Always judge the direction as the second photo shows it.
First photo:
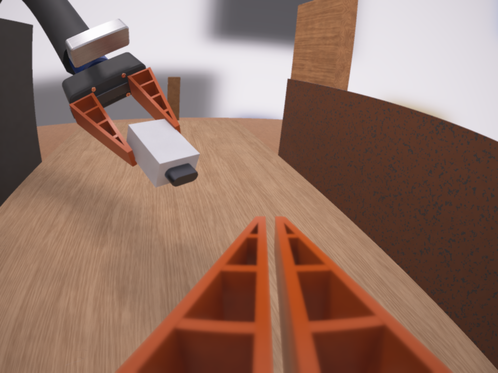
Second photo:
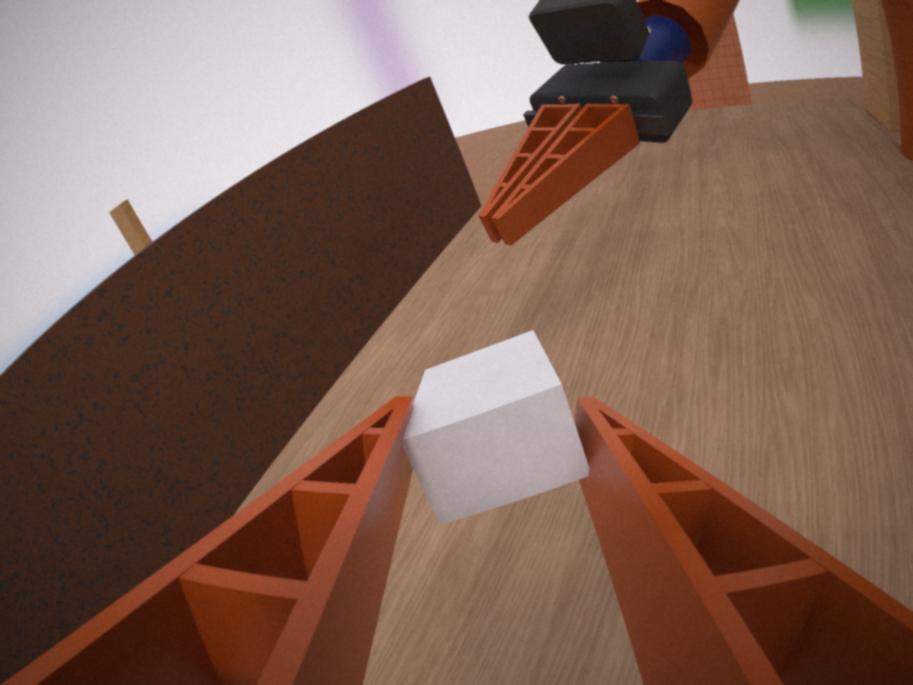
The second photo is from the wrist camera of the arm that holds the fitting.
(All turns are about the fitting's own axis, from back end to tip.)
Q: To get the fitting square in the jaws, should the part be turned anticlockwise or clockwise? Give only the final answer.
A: clockwise
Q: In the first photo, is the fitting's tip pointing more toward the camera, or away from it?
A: toward
